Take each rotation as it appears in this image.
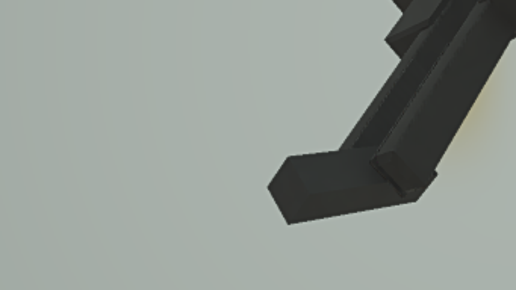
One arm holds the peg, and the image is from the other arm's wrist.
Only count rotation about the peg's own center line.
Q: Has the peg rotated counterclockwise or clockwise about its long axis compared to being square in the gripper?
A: counterclockwise

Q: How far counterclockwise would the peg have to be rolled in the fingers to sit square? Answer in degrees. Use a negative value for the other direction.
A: -27
